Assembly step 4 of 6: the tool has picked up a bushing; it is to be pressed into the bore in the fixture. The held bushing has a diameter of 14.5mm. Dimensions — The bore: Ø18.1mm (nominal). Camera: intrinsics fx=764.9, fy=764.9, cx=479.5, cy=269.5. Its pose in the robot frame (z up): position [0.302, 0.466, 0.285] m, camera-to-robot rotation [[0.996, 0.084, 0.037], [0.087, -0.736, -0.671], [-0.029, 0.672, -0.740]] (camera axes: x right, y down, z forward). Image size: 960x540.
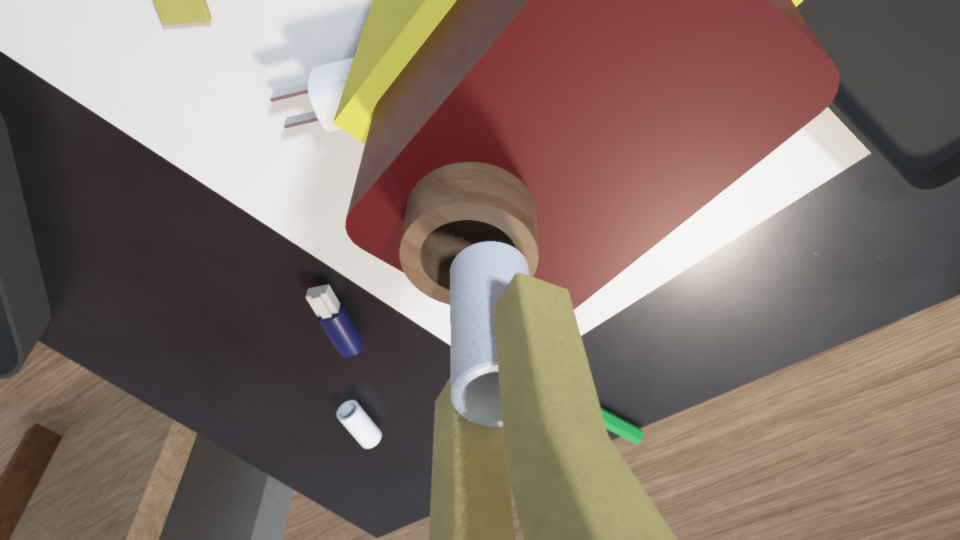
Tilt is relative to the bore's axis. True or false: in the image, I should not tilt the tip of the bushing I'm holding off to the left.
True
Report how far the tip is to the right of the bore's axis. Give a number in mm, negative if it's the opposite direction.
3.9
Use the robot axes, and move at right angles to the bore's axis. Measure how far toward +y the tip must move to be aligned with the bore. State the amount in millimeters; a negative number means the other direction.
1.4
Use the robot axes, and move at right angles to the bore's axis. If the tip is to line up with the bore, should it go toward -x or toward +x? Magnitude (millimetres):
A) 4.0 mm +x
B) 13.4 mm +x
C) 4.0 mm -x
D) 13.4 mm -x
C
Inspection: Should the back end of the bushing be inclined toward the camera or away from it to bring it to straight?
The back end should be inclined 5° away from the camera.
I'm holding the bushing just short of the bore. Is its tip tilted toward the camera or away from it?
Away from the camera.
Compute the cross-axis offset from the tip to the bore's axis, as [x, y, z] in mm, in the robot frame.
[-4.0, 1.4, 0.0]
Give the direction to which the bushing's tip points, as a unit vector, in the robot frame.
[-0.06, -0.08, -0.99]
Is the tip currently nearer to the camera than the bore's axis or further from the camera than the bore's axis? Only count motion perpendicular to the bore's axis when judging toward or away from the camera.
Further
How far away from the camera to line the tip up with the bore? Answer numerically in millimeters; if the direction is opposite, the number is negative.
-1.6
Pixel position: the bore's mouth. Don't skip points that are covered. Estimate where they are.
(468, 258)
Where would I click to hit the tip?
(489, 273)
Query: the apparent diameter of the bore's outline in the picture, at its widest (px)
98 px
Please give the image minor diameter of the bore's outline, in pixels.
73 px
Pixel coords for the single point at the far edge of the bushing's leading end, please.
(487, 303)
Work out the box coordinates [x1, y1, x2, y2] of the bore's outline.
[420, 220, 517, 293]
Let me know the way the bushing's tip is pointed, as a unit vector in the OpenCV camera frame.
[-0.04, -0.61, 0.79]
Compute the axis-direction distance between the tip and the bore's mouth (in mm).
2.2 mm
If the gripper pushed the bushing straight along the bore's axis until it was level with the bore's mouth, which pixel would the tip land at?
(489, 265)
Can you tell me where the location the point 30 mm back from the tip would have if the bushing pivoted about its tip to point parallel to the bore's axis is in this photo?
(485, 404)
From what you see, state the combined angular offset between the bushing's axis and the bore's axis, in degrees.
6°
